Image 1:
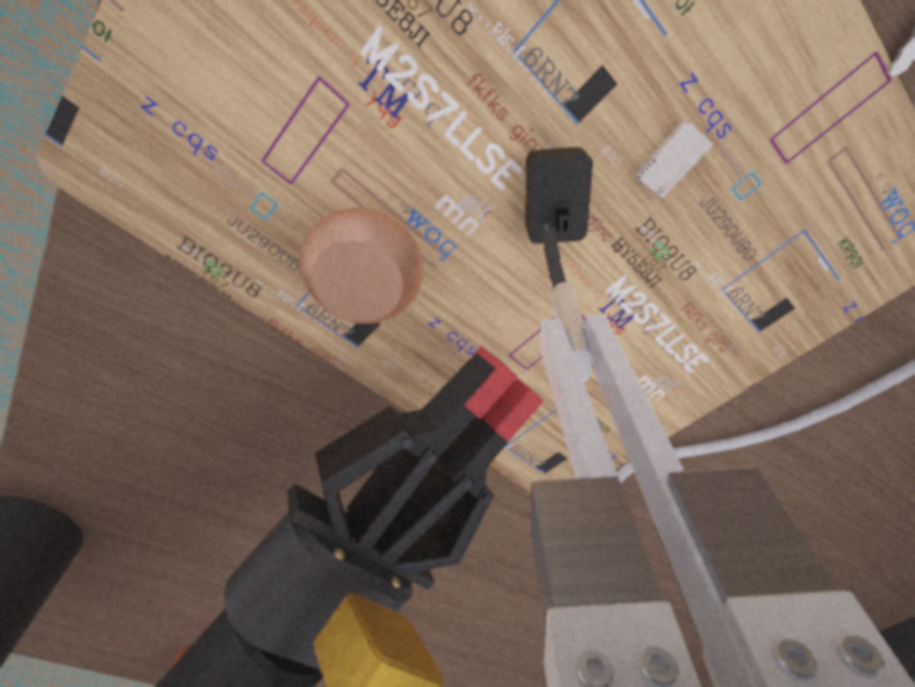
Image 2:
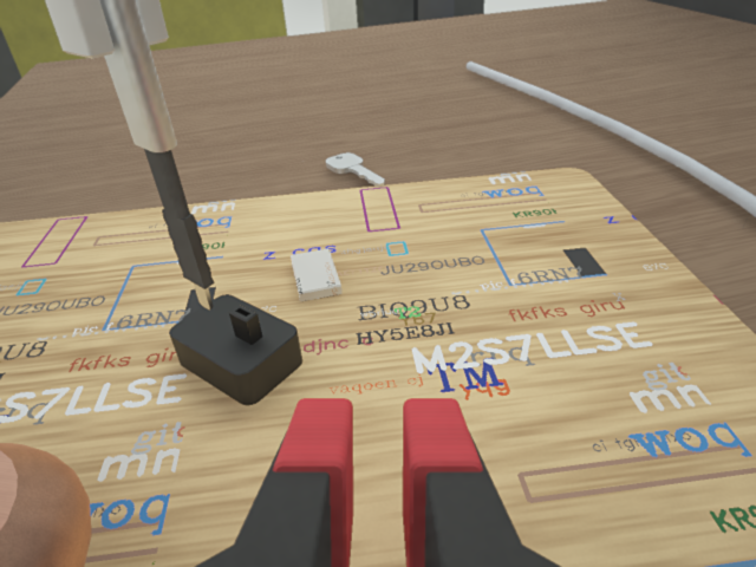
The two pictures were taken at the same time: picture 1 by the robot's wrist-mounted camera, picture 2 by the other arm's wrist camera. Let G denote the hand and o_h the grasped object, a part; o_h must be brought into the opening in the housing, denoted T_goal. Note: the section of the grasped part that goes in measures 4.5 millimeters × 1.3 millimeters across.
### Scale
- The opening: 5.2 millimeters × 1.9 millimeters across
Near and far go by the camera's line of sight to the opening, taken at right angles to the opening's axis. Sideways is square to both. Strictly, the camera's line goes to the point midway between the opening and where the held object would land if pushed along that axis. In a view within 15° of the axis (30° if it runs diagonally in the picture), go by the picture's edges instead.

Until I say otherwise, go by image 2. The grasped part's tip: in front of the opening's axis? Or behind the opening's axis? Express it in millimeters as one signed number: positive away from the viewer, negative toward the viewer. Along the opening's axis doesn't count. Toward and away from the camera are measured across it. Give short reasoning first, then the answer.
Image 2: tip at (207,307), opening at (242,312)
Image 1: tip at (545,228), opening at (565,225)
Let g be the gap along the axis, d the offset away from image 2's camera, and s the offset to the right in image 2
s ≈ -9.3 mm
In image 2 it looks 3.9 mm out along the axis: 0.8 g + 0.6 d + 0.02 s = 3.9
In image 1 it looks -7.3 mm across the axis (right is positive): 0.86 d + 0.51 s = -7.3
Solving: g = 7.3 mm, d = -3.0 mm
So: -3.0

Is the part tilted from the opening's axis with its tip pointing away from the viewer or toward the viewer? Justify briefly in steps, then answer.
If it were straight, the part would be seen about 55° from end-on
It's seen about 50° from end-on
Its tail end leans 55 - 50 = 5° toward the viewer, so its tip points away from the viewer
So: Away

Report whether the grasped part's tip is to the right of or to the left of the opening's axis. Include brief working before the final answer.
Tip at (207,307), opening at (242,312)
Gap along the axis ≈ 7.2 mm
Pushed straight in, it lands at (213,326)
Its miss has a component of 32.3 px to the left
Scale that way ≈ 3.47 px/mm
Offset = 32.3 / 3.47 = 9.3 mm
So: Left
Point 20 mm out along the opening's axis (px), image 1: (575,245)
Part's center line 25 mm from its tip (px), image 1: (553,258)
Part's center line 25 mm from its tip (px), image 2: (184,235)
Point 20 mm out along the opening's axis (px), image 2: (228,257)
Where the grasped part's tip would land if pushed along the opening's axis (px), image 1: (542,221)

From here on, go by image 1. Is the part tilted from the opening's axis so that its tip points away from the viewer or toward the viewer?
Toward

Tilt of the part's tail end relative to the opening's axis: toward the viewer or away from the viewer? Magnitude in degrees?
2° away
